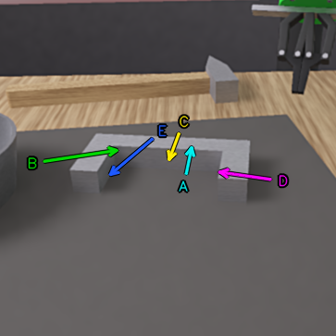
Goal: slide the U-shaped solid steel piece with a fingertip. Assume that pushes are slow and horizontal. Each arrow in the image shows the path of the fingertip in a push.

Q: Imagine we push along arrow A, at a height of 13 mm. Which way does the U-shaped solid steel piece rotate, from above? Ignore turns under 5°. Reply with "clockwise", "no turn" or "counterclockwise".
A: counterclockwise
